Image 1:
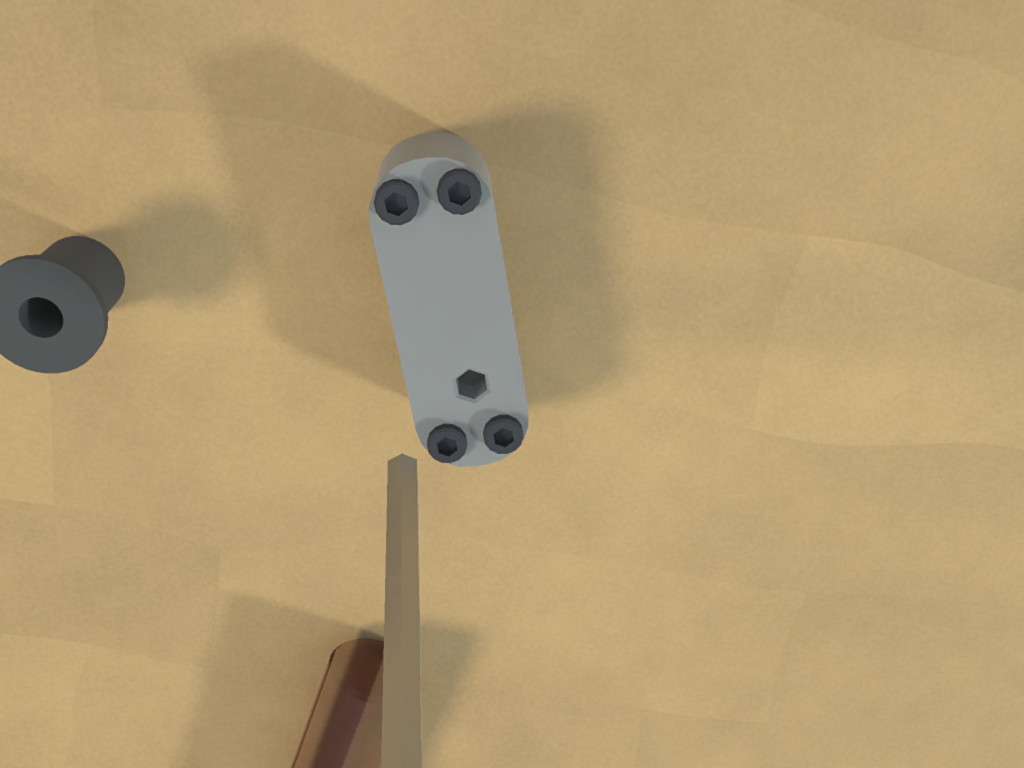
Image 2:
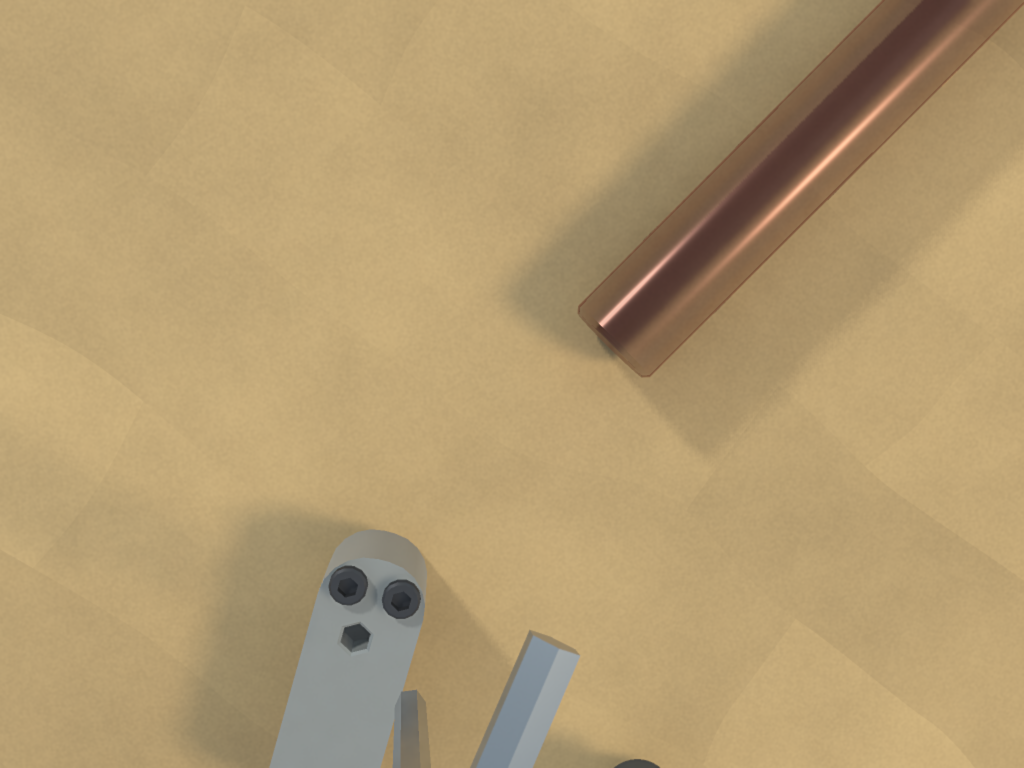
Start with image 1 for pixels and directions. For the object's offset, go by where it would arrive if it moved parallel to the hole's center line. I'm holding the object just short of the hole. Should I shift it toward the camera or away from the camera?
I should shift it toward the camera.

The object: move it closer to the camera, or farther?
Closer

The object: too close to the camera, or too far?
Too far

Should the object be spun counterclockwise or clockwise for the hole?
Counterclockwise

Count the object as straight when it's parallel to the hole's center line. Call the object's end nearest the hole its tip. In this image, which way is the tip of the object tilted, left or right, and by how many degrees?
Left, 2 degrees

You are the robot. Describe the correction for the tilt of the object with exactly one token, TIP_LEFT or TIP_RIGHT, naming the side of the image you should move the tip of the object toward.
TIP_RIGHT

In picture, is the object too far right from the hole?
No

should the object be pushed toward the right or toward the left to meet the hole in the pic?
toward the right

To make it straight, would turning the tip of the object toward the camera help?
No

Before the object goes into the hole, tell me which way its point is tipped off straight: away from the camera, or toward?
Toward
